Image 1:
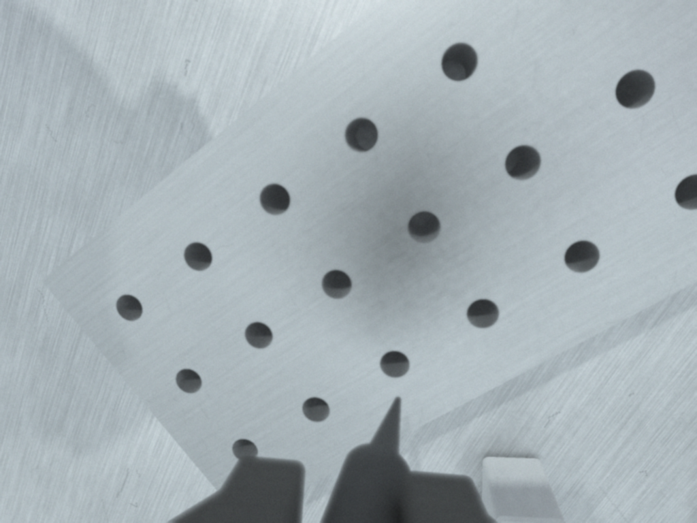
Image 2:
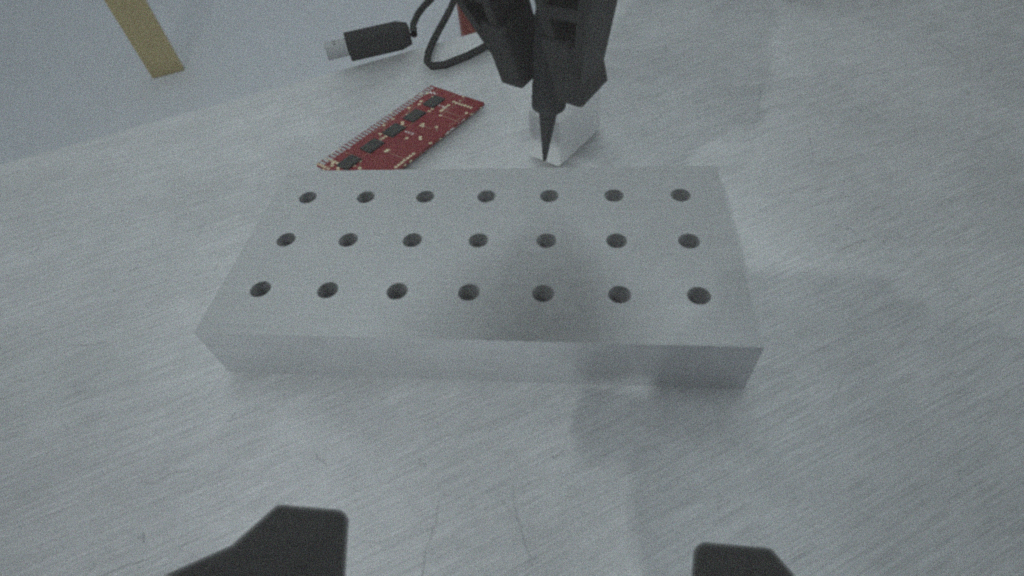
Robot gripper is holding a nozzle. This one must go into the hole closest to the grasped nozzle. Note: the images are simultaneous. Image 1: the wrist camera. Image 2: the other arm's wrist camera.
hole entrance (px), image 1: (394, 364)
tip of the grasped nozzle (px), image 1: (398, 399)
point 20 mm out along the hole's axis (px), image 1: (390, 419)
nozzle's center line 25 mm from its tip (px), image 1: (369, 499)
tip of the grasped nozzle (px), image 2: (544, 160)
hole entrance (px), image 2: (549, 195)
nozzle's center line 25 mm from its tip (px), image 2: (549, 89)
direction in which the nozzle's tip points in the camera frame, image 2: [-0.01, 0.59, 0.81]
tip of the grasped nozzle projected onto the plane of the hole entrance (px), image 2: (546, 195)
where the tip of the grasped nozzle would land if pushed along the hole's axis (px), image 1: (399, 363)
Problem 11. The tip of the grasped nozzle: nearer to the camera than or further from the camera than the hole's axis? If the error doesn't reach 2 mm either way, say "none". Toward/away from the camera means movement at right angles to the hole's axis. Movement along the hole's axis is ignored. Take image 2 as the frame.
none
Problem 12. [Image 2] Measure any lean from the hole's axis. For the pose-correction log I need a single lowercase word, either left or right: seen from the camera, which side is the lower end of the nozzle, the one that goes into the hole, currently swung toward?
left
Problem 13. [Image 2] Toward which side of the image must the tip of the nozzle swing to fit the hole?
Right
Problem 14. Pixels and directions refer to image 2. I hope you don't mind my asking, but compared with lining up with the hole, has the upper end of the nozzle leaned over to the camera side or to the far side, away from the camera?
Camera side
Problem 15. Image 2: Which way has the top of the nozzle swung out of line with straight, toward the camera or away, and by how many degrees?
Toward the camera, 5°
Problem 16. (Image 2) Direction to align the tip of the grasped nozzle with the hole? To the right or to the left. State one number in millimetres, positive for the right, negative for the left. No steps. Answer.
1
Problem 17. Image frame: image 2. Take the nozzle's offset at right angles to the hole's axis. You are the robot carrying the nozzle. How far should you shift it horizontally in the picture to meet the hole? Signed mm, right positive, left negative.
+1 mm
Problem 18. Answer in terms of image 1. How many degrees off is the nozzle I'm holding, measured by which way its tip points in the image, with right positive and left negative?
7°
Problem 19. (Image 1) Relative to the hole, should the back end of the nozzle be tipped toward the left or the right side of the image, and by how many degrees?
Toward the right side, 7 degrees
